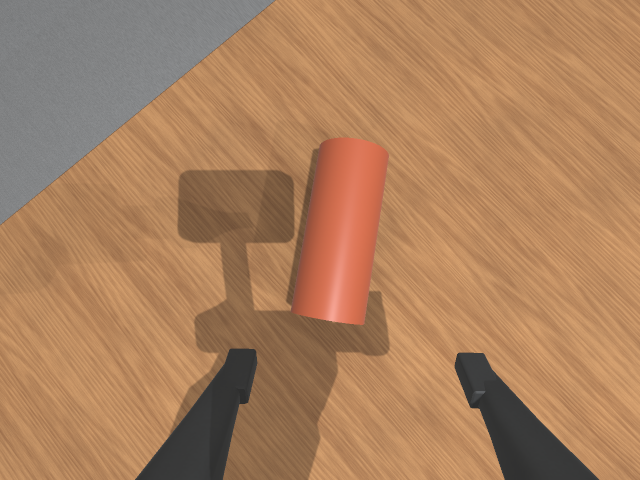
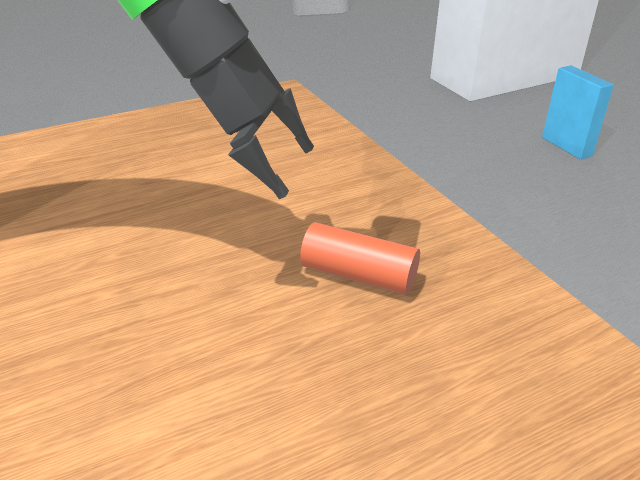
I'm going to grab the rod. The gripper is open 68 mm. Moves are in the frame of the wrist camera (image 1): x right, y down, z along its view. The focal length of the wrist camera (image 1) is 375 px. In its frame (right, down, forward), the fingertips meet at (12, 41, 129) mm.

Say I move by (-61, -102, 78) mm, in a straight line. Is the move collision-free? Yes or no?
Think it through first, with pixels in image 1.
Path of the gripper's tip: (355, 358) to (232, 128)
Height above the table: 102 mm to 40 mm
Nothing is in the way.
Answer: Yes
